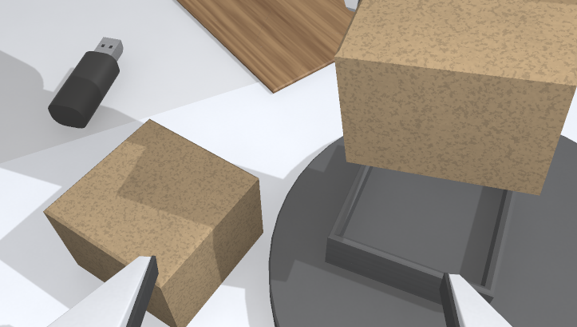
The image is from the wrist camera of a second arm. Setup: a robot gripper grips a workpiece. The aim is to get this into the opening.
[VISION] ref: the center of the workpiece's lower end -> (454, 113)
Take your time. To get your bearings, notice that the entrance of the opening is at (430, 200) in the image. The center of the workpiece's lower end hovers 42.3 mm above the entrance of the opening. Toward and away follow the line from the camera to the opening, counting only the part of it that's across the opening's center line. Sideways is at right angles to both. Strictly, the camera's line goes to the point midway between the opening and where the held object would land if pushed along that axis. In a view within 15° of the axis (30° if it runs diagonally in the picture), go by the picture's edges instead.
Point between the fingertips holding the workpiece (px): (461, 37)
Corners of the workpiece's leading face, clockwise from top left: (392, 50), (549, 68), (535, 194), (351, 162)
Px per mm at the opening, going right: 3.2
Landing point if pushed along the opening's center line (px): (422, 207)
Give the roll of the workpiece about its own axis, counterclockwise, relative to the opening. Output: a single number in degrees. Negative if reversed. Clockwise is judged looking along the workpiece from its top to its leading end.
4
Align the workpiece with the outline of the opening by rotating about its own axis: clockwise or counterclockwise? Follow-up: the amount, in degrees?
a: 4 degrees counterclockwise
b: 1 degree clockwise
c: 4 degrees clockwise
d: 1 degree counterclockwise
c
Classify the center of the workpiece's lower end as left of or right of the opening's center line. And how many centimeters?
Left, 0.2 cm
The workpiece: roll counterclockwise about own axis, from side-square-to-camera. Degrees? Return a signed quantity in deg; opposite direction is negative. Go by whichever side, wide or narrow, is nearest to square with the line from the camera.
-5
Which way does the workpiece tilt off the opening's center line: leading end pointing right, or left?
Right
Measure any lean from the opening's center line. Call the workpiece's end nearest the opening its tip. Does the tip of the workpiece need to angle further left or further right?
Further left
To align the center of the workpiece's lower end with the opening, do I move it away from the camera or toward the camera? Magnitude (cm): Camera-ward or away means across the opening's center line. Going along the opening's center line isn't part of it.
Away, 0.4 cm
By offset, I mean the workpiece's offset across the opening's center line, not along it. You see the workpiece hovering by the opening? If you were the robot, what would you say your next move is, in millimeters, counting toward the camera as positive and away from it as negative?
-4 mm
